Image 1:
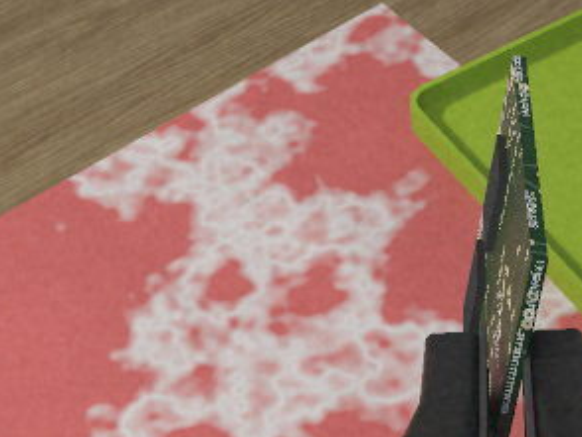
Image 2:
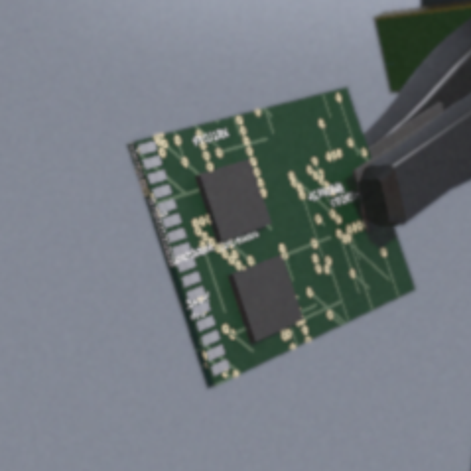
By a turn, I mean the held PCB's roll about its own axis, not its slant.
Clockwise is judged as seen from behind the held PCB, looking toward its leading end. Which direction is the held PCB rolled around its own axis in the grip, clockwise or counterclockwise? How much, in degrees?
Clockwise, 12.2°
